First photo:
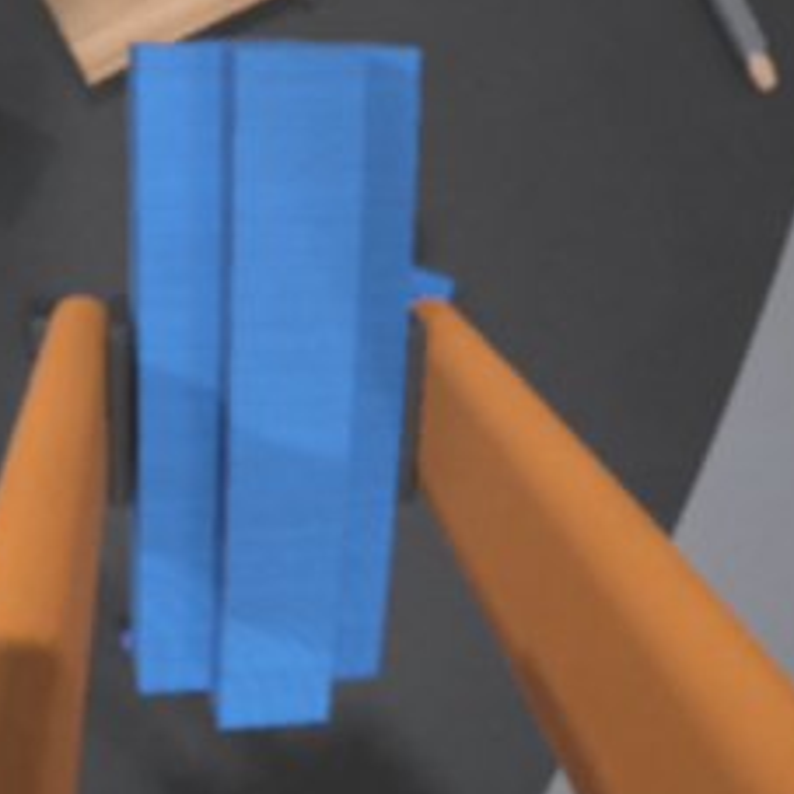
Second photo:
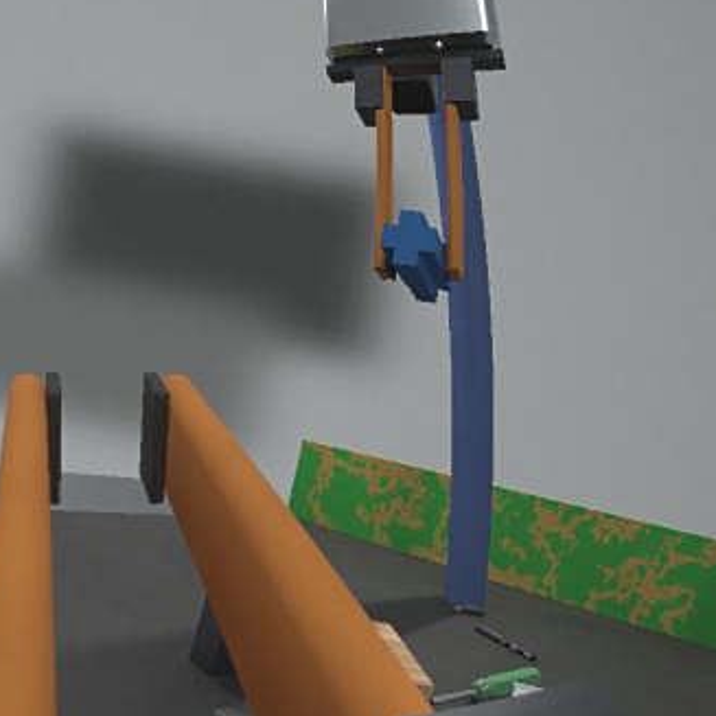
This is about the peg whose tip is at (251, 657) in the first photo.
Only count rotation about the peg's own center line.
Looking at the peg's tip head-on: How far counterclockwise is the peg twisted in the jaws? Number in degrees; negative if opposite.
-6
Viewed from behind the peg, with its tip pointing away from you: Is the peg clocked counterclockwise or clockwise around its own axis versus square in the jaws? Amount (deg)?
counterclockwise, 6°
